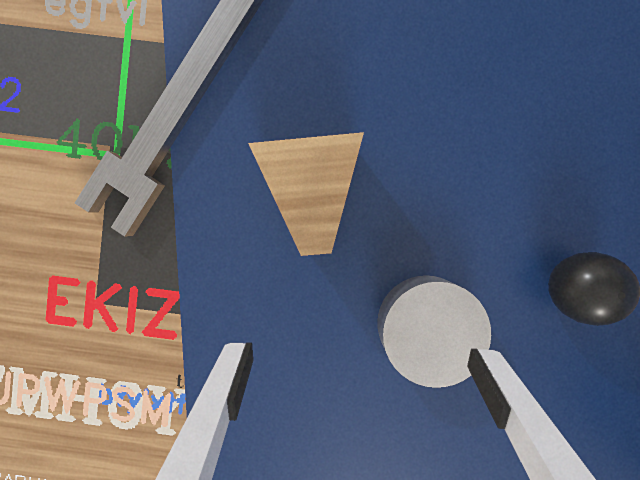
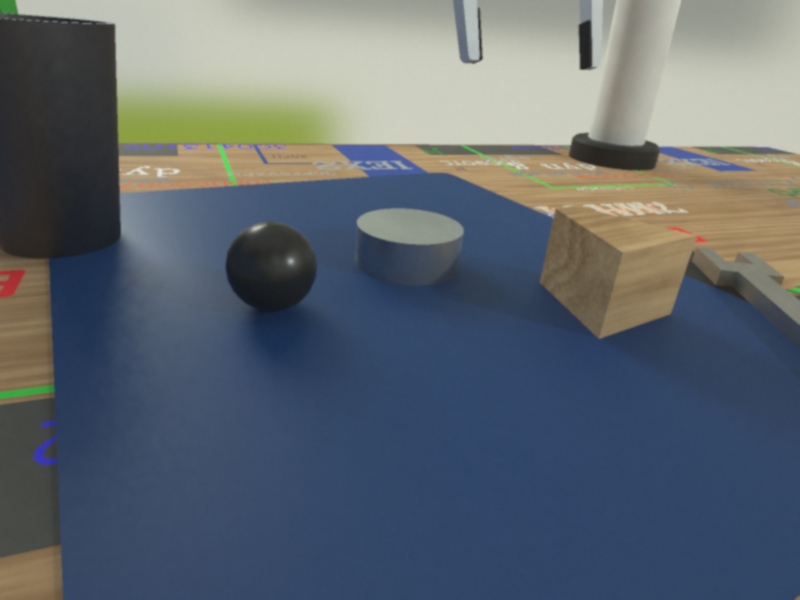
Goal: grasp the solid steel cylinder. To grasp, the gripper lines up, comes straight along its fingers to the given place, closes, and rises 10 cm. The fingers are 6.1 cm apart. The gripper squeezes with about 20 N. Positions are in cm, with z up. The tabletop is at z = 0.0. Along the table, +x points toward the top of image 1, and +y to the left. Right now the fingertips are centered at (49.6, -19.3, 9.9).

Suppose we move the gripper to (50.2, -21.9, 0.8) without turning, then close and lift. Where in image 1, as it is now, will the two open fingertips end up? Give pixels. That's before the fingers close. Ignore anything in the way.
(336, 278) and (450, 281)

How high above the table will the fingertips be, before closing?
0.8 cm

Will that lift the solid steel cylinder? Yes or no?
No

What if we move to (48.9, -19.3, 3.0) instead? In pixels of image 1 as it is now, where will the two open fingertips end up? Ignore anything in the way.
(283, 314) and (410, 317)

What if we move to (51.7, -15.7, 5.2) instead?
(190, 259) and (337, 262)

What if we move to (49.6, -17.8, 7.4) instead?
(226, 324) and (397, 329)

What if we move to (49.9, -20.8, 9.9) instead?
(305, 342) and (522, 347)
